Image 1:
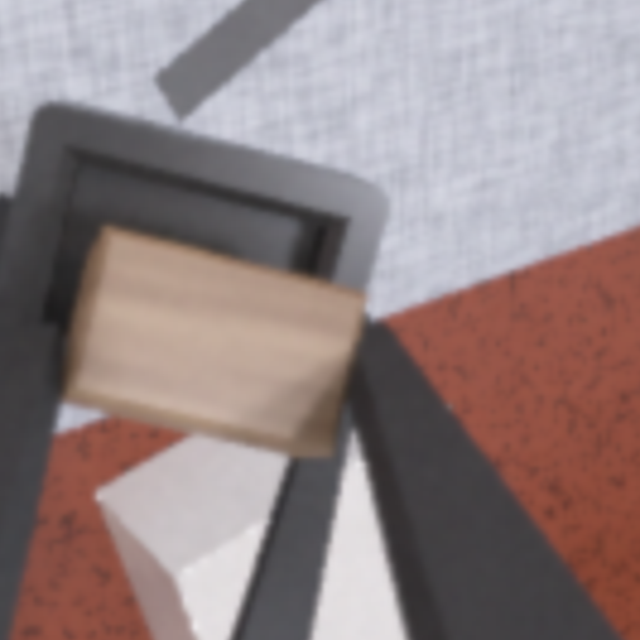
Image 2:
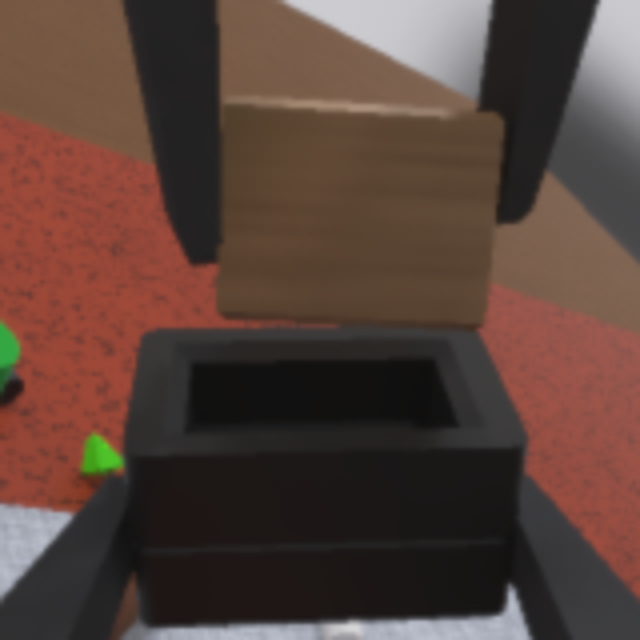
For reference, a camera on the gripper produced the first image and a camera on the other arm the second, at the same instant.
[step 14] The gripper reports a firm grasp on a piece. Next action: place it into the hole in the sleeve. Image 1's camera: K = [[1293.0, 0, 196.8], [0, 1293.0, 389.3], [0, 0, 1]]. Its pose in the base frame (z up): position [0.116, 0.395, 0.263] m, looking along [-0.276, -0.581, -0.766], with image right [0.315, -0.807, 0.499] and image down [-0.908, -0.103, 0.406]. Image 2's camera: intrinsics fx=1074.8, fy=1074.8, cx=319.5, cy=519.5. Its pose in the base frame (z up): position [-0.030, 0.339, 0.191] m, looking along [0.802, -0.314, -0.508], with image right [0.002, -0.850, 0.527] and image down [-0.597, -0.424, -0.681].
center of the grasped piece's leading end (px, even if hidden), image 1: (188, 357)
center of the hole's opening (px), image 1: (182, 281)
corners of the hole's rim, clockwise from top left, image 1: (76, 164), (330, 229), (284, 393), (36, 333)
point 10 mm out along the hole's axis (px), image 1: (184, 295)
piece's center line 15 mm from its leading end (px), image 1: (210, 347)
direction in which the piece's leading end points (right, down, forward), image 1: [-0.16, 0.04, 0.99]
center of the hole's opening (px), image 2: (318, 381)
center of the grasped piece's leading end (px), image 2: (343, 319)
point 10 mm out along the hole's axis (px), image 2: (319, 302)
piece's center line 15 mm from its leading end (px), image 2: (351, 175)
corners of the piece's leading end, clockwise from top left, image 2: (225, 307), (446, 318), (475, 331), (224, 319)
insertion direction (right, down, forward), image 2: [-0.01, 0.84, 0.54]
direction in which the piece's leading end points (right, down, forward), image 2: [-0.05, 0.96, 0.26]
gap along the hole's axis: 10.8 mm
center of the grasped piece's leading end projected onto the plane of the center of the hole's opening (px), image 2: (341, 407)
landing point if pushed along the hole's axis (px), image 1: (186, 338)

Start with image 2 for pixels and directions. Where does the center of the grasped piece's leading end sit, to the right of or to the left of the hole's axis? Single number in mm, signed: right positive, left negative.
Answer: +2.7

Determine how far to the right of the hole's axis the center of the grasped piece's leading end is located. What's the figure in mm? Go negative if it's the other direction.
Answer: +2.7

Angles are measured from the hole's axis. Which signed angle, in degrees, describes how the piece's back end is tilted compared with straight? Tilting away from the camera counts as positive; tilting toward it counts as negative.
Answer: +17.7°

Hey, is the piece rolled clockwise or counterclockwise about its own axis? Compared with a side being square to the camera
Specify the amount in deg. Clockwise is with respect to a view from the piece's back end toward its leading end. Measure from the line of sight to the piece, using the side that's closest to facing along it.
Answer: 6.0° counterclockwise

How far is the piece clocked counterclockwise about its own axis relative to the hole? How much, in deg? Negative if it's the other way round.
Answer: +0.1

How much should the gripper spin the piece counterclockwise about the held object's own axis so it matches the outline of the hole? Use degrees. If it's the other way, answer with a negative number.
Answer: -0.1

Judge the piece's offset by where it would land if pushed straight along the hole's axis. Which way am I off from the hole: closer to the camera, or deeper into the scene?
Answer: Closer to the camera.

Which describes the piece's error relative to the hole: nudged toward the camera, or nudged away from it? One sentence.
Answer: It's nudged toward the camera.

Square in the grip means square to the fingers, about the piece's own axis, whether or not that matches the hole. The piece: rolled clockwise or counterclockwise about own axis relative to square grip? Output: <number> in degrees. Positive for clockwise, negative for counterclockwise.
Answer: +13.3

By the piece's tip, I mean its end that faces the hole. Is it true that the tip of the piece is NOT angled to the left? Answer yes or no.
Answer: no
